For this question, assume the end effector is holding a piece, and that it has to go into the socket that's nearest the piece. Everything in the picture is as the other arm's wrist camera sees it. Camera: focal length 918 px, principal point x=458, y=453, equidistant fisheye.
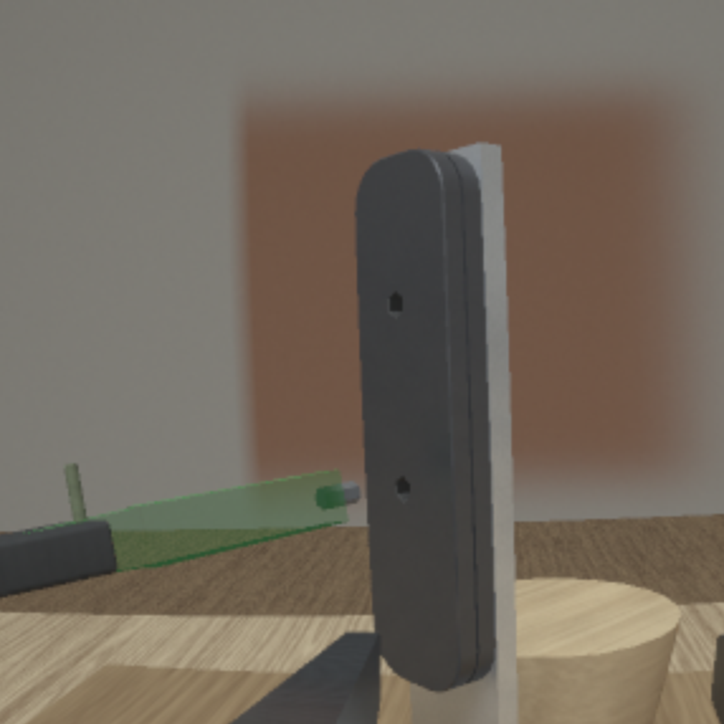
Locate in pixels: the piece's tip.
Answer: x=355, y=491

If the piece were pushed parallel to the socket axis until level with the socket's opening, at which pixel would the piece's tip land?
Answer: x=392, y=486

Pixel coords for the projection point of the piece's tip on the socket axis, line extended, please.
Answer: x=365, y=494

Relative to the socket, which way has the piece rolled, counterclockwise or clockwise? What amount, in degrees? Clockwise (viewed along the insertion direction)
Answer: Unclear from this view: probably between 29° clockwise and 17° counterclockwise. I'd look again from closer, or from another side.

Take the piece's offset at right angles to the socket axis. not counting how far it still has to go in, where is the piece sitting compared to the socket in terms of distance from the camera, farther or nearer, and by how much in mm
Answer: farther, 3 mm

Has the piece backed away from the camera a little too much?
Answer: Yes

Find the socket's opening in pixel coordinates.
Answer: x=402, y=489

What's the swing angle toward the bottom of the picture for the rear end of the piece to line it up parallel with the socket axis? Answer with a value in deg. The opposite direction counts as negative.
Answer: -3

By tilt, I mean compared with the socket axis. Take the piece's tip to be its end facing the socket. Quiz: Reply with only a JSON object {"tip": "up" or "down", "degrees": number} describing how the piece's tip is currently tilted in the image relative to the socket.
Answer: {"tip": "up", "degrees": 3}

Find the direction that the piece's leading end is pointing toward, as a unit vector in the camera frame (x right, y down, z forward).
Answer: [0.76, -0.15, 0.63]

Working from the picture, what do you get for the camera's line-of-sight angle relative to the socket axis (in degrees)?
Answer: 54

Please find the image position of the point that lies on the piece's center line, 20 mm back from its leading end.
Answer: x=265, y=510
